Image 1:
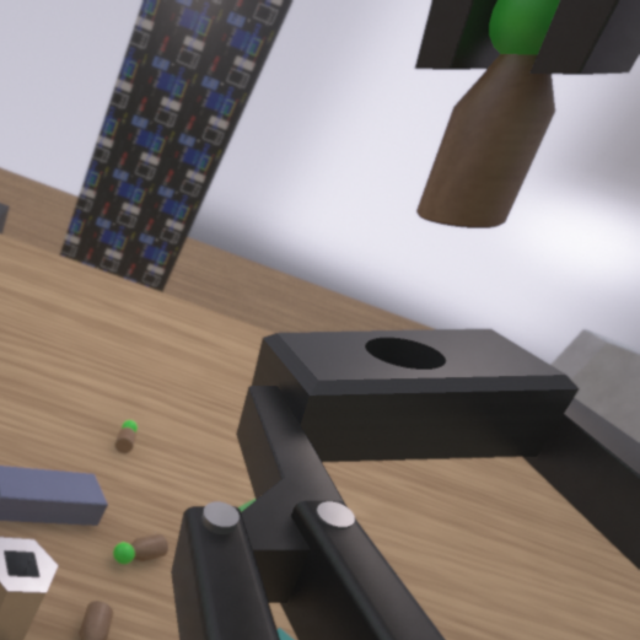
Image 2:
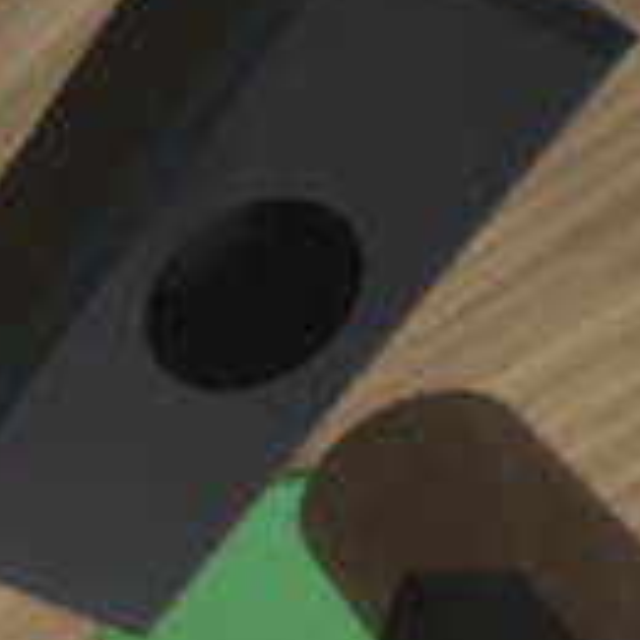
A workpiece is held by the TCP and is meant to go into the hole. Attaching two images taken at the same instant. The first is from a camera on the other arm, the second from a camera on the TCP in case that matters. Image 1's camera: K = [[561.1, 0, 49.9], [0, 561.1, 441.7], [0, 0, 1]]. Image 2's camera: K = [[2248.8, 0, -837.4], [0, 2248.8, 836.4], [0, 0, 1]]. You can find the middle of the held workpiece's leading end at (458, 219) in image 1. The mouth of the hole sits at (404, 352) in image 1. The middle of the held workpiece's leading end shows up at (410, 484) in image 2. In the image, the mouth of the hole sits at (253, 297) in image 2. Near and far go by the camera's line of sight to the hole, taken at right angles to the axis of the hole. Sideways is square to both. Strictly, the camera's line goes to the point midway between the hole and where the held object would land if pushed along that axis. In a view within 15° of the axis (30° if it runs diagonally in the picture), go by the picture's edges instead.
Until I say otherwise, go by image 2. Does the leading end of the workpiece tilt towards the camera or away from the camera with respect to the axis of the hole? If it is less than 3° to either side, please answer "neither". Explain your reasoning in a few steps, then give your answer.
If it were straight, the workpiece would be seen about 40° from end-on
It's seen about 40° from end-on
Its back end leans 40 - 40 = 0°
Answer: neither
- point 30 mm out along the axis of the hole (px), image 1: (477, 170)
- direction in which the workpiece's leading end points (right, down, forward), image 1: [0.00, 0.81, 0.58]
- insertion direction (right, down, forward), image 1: [0.00, 0.81, 0.58]
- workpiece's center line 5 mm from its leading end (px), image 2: (451, 532)
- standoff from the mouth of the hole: 23.1 mm
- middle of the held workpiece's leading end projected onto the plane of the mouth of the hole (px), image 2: (253, 297)
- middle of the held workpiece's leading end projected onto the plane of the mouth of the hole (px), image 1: (404, 352)
